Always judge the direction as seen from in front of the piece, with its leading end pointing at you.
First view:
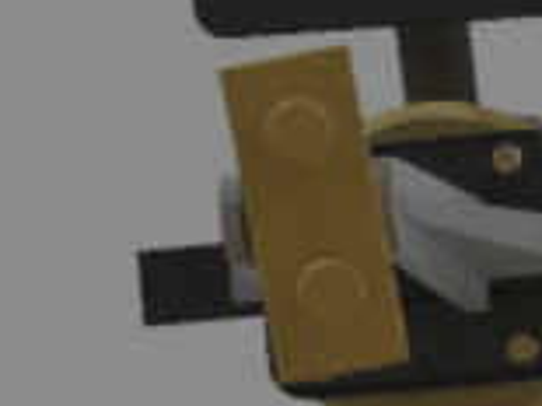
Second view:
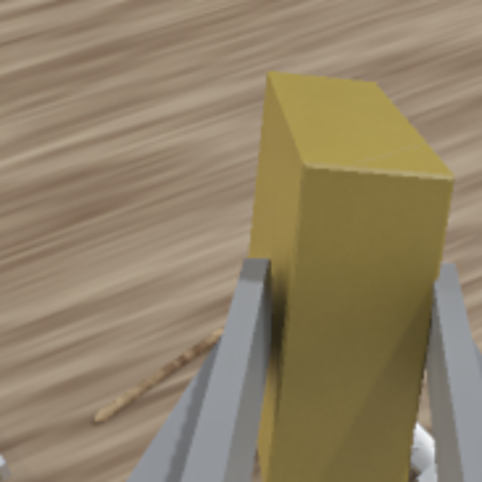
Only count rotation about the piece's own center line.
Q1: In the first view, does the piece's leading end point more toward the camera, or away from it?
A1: toward
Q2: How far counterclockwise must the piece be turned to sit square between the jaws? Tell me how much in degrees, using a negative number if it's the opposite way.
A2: -6
